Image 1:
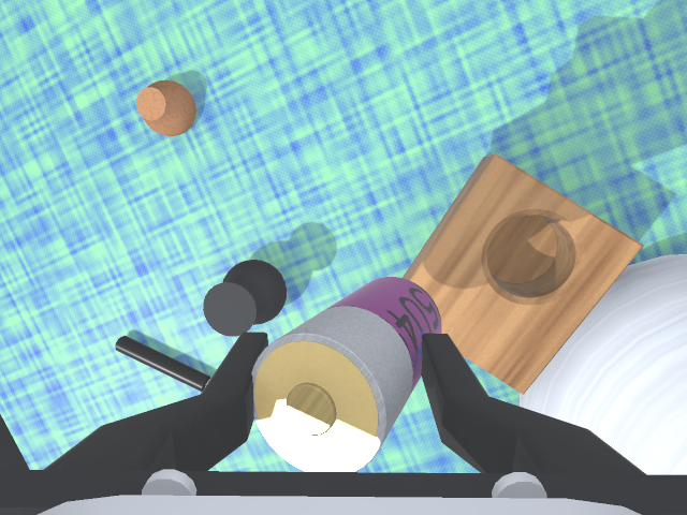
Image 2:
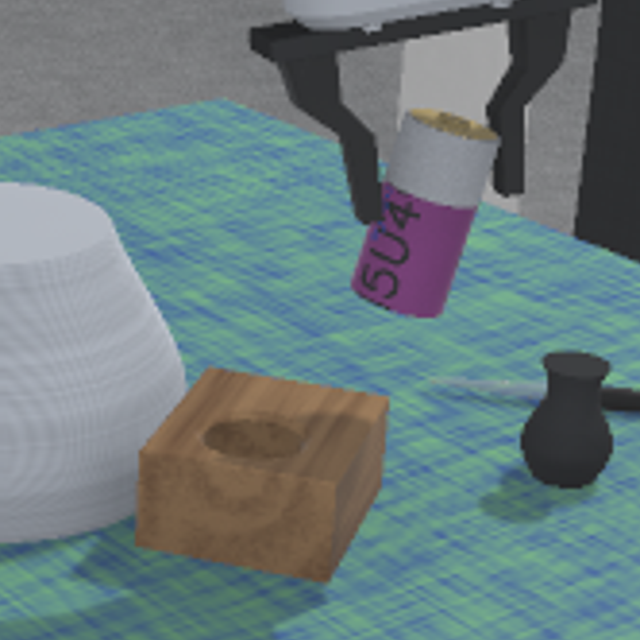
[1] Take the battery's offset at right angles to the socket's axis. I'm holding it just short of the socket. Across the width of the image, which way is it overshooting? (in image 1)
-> To the left.

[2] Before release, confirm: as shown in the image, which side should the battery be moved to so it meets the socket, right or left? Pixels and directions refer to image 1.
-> Right

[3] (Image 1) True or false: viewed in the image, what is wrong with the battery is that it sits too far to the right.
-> False

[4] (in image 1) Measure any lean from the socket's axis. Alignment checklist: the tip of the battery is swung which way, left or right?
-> right

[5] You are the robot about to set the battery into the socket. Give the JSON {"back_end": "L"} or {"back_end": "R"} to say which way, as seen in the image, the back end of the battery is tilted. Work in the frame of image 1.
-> {"back_end": "L"}

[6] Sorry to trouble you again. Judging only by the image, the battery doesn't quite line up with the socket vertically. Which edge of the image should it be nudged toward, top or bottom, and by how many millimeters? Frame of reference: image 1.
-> Top, 13.6 mm
